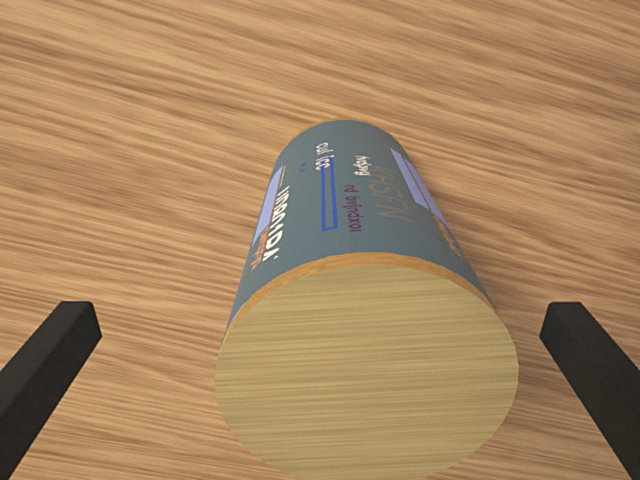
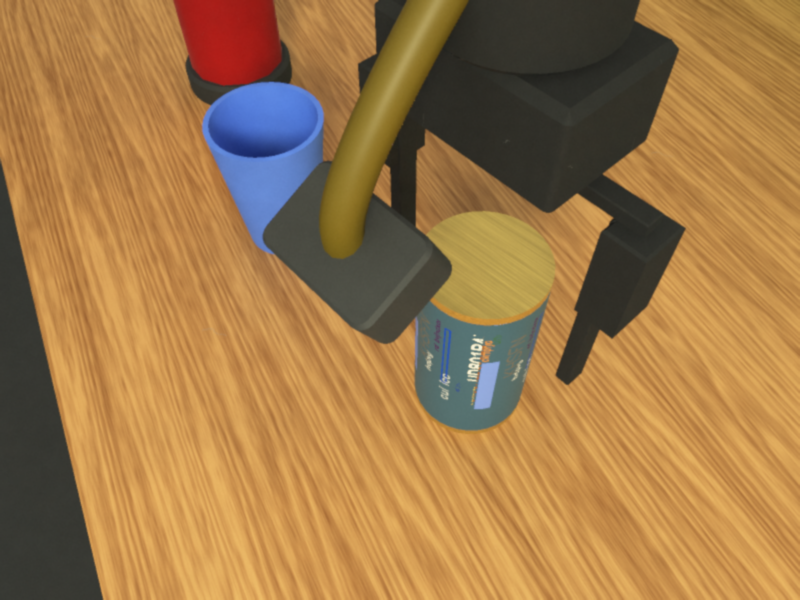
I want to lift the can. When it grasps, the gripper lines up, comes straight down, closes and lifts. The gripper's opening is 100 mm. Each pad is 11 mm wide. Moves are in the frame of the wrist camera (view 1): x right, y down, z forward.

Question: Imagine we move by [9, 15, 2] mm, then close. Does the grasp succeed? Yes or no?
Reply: Yes

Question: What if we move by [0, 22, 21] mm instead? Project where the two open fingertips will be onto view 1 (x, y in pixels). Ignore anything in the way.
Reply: [137, 386] and [503, 386]
